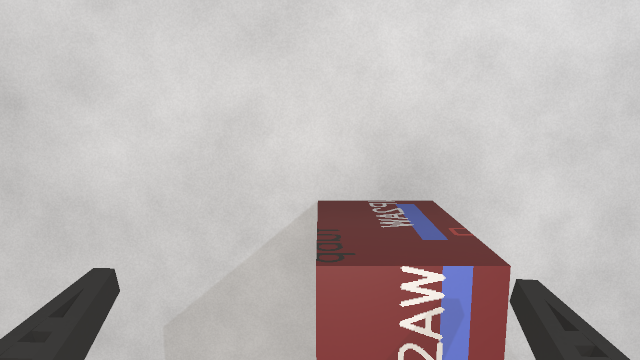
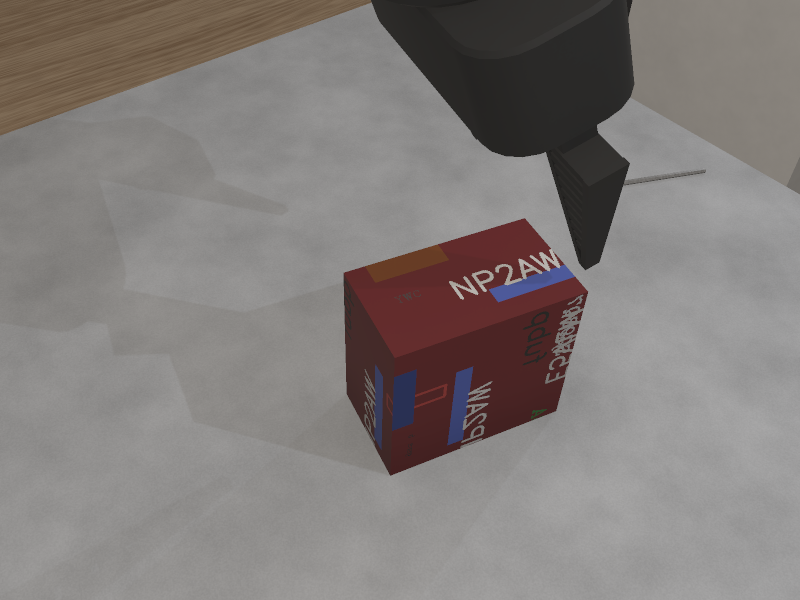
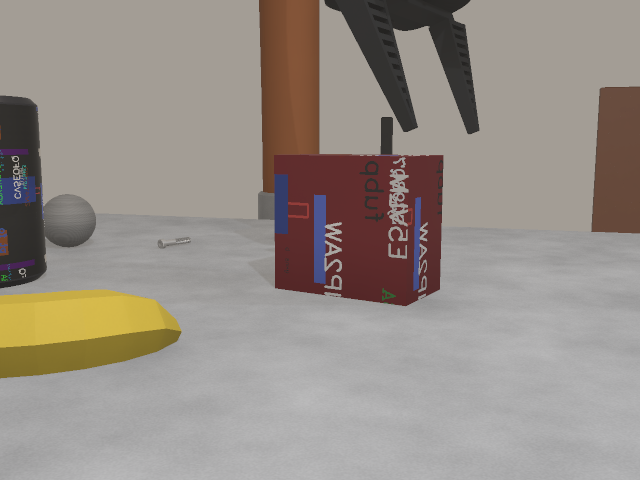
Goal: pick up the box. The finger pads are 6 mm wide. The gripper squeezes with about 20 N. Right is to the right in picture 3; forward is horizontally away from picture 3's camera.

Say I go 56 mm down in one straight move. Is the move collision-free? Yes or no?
No
